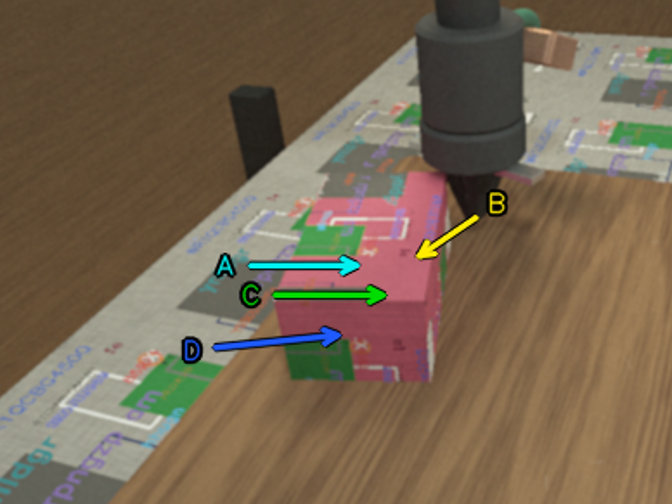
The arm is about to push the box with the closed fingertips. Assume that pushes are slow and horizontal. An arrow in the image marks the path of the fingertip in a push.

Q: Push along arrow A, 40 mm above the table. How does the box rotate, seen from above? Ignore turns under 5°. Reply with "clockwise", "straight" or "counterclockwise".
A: counterclockwise
